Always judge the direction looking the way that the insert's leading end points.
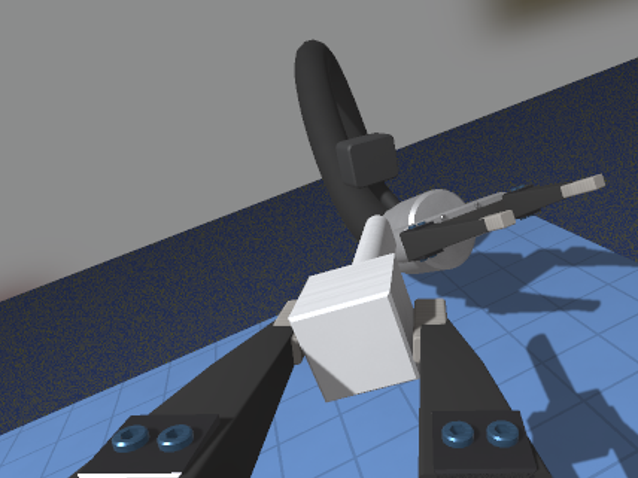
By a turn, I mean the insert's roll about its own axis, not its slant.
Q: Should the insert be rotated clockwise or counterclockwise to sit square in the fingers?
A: clockwise
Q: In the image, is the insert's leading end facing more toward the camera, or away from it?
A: away
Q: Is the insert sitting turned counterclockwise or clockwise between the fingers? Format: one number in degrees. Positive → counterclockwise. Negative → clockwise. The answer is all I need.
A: +15.5
